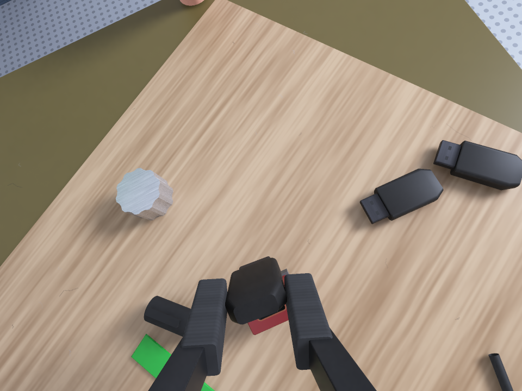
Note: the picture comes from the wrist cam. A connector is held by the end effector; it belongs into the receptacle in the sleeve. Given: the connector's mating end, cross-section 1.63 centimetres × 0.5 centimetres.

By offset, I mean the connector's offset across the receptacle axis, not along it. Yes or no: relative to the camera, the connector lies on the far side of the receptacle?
No
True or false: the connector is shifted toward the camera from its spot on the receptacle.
True
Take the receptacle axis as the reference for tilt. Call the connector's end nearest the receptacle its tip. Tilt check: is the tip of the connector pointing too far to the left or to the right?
left
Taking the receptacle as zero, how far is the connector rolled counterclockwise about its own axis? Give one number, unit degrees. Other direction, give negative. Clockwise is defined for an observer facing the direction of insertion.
-4.3
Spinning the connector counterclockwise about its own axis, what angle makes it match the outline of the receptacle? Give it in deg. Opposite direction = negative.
4.3
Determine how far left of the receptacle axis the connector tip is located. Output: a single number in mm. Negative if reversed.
9.3
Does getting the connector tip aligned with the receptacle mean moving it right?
yes
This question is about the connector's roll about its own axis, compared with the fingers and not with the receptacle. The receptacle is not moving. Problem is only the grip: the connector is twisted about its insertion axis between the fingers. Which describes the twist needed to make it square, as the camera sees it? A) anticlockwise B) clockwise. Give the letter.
B
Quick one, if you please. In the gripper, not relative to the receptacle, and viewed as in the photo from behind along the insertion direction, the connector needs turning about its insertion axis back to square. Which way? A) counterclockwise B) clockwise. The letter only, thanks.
B
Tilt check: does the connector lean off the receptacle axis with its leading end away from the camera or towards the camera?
towards
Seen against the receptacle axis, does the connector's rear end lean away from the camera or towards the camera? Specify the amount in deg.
away, 3.6°
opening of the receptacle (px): (270, 310)
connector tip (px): (255, 265)
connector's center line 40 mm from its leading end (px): (256, 300)
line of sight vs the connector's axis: 18.3°
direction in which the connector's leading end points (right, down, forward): [-0.02, -0.10, 0.99]
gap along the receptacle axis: 21.2 mm
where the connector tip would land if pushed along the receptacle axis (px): (257, 256)
